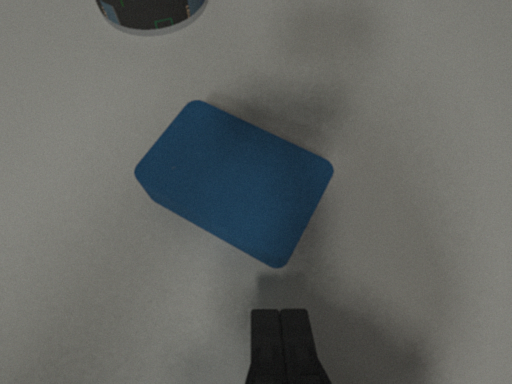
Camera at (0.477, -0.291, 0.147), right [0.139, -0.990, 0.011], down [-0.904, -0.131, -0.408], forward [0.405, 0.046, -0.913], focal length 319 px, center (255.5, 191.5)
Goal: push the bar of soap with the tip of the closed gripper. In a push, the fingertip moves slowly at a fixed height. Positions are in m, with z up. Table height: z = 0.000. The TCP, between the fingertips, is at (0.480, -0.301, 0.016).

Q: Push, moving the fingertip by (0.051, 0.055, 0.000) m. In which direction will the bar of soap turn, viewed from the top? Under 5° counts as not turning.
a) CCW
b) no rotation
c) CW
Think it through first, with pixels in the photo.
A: The push goes from (278, 328) to (169, 187).
In the photo, it goes mostly up.
The center of mass is at (235, 181).
The push's line passes left of the center of mass.
Pushing up, left of the center of mass, turns it clockwise.
Answer: c

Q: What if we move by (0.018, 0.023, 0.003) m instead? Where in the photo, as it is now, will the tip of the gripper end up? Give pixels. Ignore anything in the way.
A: (225, 270)
